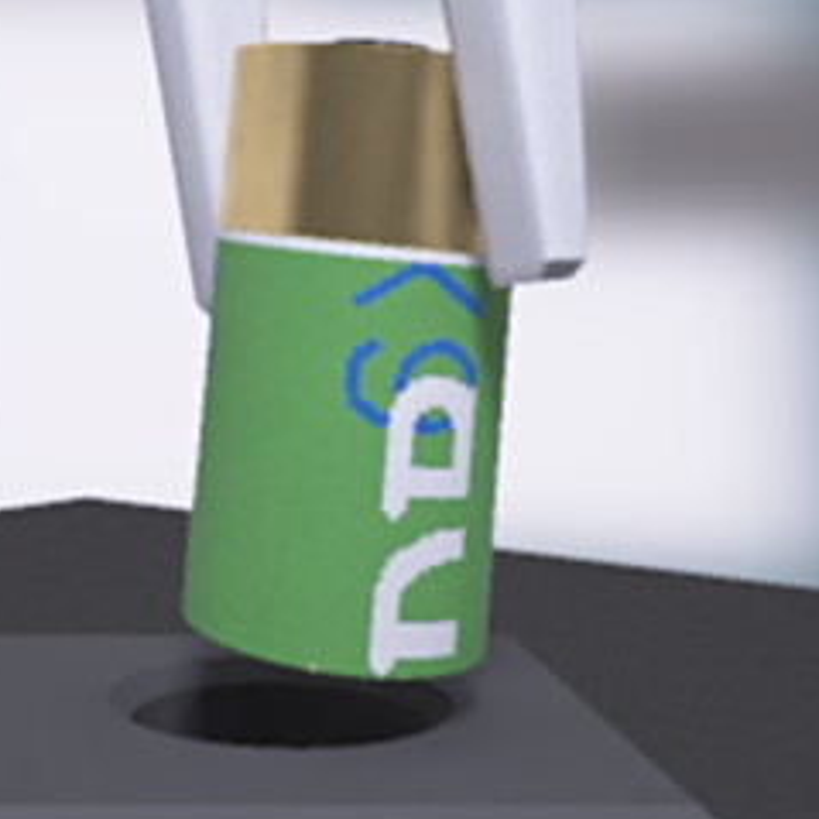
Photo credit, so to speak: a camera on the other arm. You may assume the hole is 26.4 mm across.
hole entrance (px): (279,697)
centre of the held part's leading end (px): (330,630)
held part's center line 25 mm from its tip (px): (355,341)
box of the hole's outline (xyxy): [131, 661, 431, 741]
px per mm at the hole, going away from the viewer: 3.0
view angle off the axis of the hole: 76 degrees
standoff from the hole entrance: 6 mm
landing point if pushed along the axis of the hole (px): (332,707)

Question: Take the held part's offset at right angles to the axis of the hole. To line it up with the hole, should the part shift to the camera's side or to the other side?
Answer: the other side

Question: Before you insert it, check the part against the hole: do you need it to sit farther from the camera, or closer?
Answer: Farther

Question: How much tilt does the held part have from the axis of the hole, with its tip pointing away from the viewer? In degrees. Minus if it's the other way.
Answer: +4

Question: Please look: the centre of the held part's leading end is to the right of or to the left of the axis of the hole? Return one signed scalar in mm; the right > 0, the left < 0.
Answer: +5

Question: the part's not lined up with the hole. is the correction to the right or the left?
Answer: to the left

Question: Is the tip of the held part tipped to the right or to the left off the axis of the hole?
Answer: left
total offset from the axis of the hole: 5 mm
